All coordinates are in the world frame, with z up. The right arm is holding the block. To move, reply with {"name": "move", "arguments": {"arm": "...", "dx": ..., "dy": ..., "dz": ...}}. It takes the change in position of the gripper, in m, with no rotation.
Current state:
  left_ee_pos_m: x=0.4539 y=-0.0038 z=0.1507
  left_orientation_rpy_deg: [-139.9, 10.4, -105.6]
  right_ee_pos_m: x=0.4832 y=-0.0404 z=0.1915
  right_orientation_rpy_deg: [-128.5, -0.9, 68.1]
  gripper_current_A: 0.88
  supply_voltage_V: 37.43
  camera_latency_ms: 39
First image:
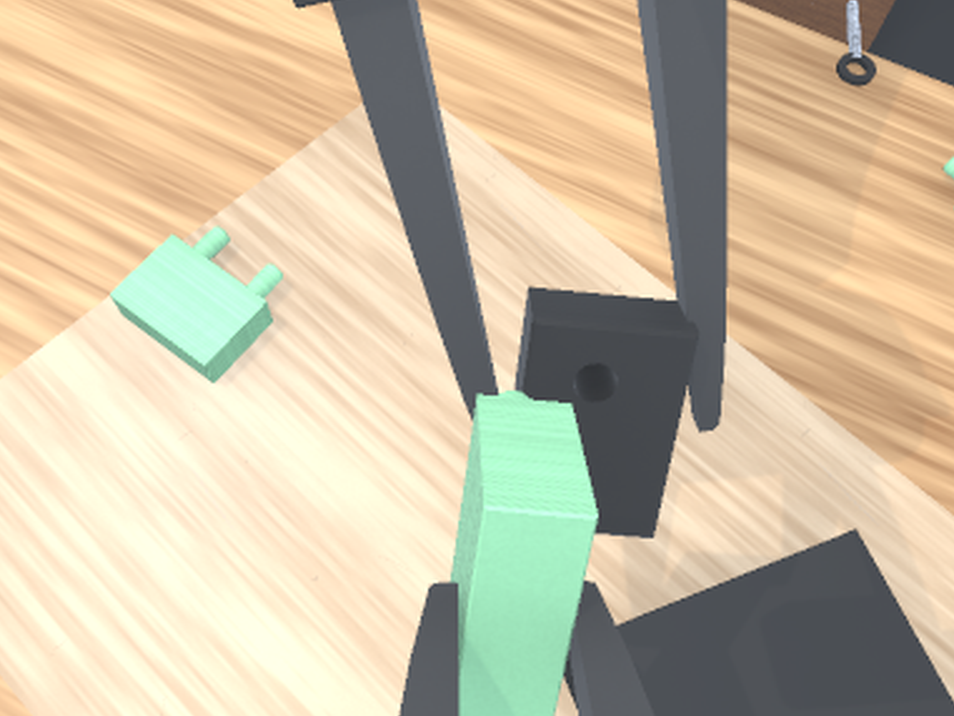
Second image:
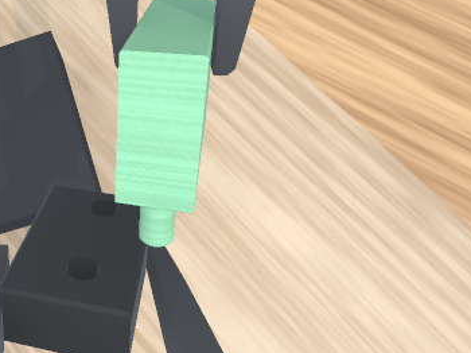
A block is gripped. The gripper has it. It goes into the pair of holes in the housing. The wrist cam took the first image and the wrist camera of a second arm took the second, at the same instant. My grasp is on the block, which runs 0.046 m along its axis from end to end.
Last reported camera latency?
39 ms
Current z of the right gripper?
0.1915 m
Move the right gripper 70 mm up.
{"name": "move", "arguments": {"arm": "right", "dx": 0.0000, "dy": 0.0000, "dz": 0.0700}}
